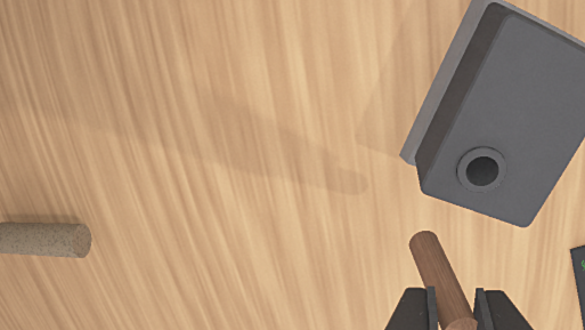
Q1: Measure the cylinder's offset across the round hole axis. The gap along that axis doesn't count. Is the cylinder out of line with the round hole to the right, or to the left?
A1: left
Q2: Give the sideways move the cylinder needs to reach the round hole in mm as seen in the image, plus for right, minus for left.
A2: +25 mm
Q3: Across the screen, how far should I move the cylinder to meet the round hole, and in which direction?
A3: 25 mm to the right
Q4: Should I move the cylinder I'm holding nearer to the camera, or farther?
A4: I should move it nearer.
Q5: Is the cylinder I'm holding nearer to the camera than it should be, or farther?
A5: It's farther than it should be.
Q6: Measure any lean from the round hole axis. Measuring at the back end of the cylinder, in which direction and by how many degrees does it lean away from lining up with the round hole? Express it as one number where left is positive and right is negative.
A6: -8.6°
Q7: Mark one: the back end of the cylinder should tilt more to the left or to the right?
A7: left
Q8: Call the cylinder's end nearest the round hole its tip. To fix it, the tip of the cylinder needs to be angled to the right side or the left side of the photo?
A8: It needs to be angled to the right side.
